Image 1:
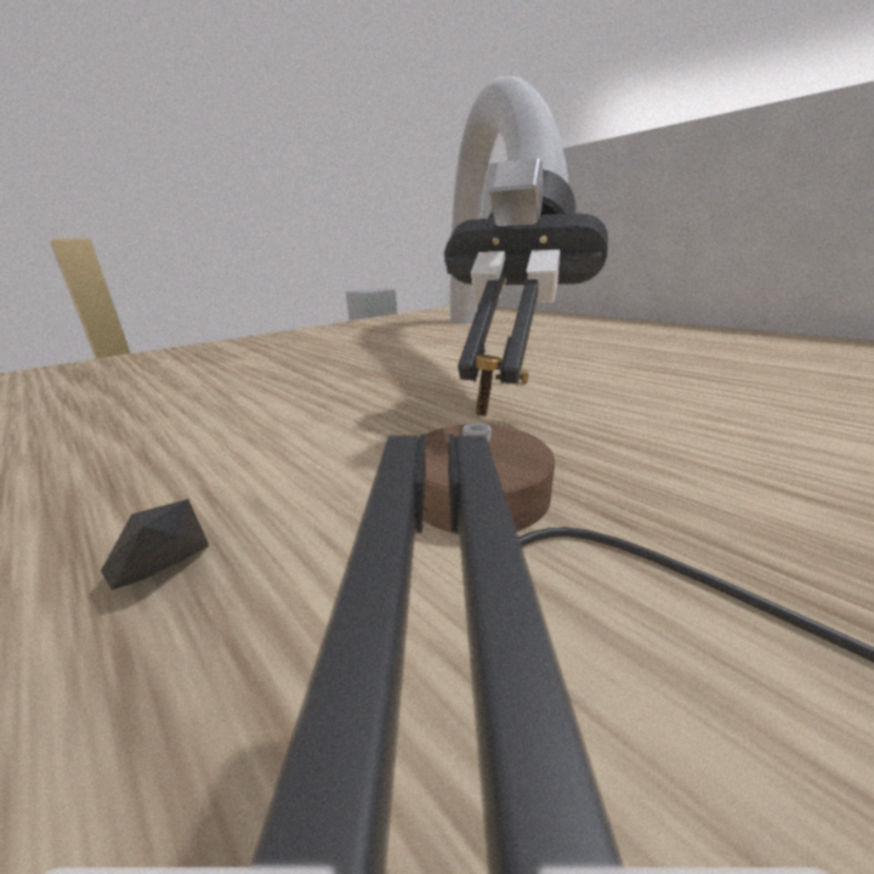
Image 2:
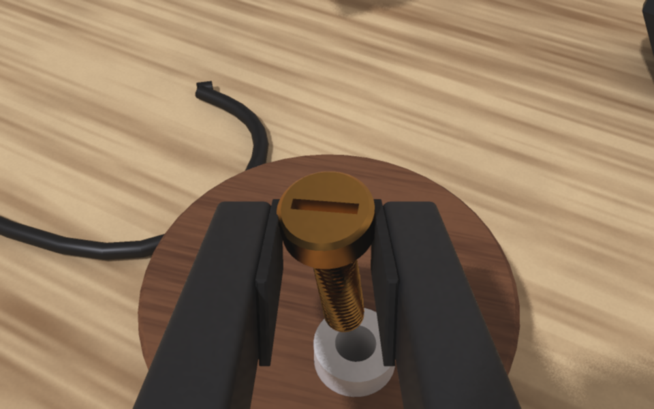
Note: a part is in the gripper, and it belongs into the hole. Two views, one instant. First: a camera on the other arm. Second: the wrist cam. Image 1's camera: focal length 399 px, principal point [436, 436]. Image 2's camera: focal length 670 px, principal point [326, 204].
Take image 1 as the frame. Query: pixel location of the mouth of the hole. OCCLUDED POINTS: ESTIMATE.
[477, 428]
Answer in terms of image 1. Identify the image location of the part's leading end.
[480, 414]
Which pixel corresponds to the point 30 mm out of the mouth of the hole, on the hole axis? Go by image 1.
[477, 382]
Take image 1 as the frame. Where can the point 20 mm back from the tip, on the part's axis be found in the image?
[485, 383]
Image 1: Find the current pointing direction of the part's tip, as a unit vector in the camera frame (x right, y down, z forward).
[-0.09, 0.91, 0.39]
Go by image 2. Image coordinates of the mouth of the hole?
[355, 343]
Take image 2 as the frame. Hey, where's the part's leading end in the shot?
[344, 314]
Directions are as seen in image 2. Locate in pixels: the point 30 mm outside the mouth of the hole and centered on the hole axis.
[361, 256]
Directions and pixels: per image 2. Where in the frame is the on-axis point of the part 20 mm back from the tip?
[334, 260]
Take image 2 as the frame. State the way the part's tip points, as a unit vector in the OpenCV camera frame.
[0.11, 0.60, 0.80]
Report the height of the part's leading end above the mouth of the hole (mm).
9.8
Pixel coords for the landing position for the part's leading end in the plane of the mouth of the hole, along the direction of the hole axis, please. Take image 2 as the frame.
[343, 339]
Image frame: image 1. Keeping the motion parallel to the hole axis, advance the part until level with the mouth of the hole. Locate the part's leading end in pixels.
[480, 429]
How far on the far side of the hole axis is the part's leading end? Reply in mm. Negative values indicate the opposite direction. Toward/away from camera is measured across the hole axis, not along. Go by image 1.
-1.3
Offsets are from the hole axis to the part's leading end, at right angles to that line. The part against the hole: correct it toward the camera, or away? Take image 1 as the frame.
away
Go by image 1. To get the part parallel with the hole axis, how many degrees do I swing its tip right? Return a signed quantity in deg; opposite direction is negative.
6.8
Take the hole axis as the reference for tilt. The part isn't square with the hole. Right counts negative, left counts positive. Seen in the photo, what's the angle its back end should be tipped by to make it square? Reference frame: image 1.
6.8°
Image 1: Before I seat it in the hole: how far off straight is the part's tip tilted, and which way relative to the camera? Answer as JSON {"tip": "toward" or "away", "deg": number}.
{"tip": "toward", "deg": 2.4}
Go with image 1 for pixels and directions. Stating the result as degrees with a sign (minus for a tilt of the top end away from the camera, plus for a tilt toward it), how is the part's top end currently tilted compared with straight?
-2.4°
